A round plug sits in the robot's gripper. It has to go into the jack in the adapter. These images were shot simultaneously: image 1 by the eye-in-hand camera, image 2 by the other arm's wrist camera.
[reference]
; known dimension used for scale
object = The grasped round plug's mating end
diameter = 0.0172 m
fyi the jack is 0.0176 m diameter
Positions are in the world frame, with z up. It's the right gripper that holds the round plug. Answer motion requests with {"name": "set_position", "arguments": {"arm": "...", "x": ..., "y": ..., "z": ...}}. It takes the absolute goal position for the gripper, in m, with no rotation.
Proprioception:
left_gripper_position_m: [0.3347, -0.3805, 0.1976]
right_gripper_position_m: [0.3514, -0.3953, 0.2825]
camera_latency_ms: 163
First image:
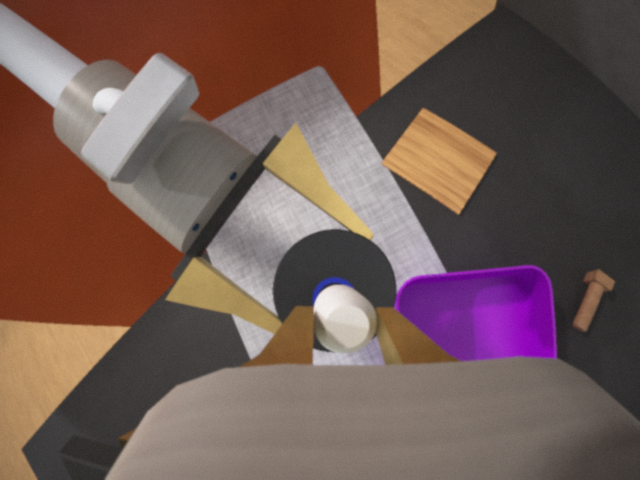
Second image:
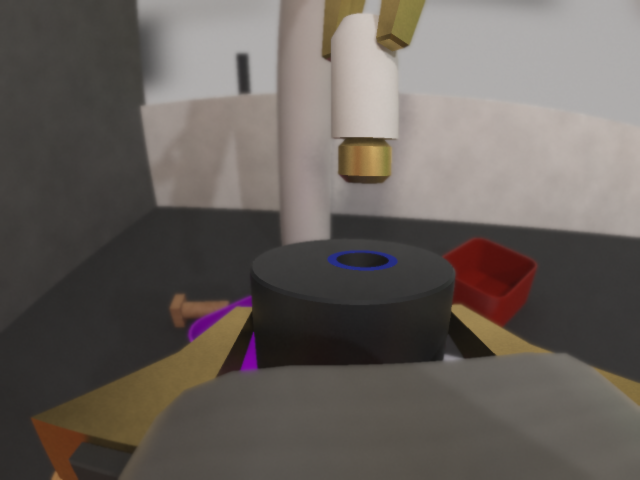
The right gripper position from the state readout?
[0.3514, -0.3953, 0.2825]
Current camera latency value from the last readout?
163 ms
